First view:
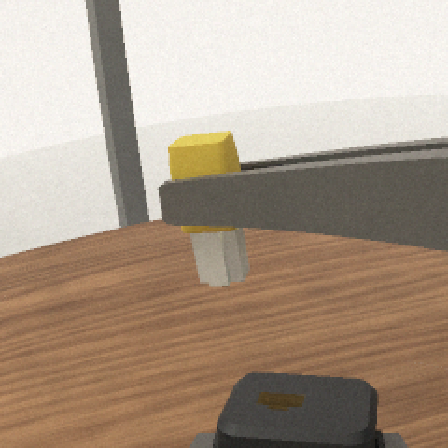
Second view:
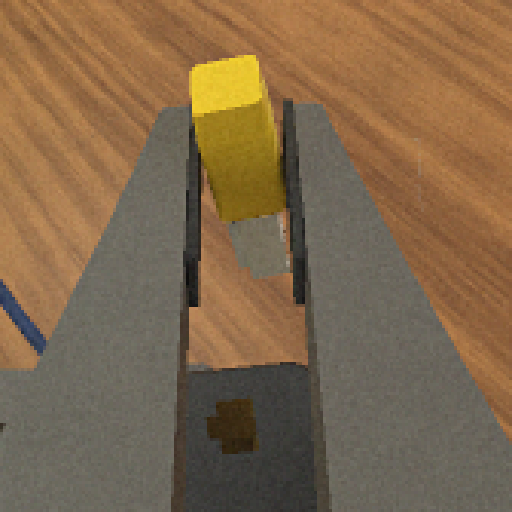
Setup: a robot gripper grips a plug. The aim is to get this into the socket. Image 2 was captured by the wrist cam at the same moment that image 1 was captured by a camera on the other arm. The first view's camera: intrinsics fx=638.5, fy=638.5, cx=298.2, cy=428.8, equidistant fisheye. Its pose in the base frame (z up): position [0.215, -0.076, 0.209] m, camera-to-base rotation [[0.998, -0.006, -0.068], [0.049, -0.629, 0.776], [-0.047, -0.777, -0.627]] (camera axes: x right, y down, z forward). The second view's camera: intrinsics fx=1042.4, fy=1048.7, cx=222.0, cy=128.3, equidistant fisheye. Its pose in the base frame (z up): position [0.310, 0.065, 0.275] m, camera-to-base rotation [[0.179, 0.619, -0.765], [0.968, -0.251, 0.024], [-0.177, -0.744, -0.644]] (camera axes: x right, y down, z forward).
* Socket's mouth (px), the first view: [280, 399]
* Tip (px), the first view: [225, 276]
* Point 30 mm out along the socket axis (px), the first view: [280, 290]
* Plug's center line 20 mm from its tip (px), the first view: [212, 205]
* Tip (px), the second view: [269, 253]
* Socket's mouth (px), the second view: [237, 425]
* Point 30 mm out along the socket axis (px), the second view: [234, 330]
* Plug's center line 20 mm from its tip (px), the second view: [246, 167]
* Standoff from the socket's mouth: 30.4 mm
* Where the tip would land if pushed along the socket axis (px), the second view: [267, 354]
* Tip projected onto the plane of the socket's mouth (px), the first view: [229, 382]
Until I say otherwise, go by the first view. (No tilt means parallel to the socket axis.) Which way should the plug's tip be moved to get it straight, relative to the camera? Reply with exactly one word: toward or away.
toward
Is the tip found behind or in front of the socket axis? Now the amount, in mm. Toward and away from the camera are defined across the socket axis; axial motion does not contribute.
Behind, 10.9 mm
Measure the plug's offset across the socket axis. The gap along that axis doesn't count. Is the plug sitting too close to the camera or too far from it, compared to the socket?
Too far
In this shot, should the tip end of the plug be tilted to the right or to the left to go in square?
It should be tilted to the left.
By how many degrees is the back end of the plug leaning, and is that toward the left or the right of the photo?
7.4°, toward the left.
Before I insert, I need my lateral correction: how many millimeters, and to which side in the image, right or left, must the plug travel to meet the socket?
13.7 mm, right
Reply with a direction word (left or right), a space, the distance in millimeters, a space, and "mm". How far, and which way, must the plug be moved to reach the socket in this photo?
right 13.7 mm
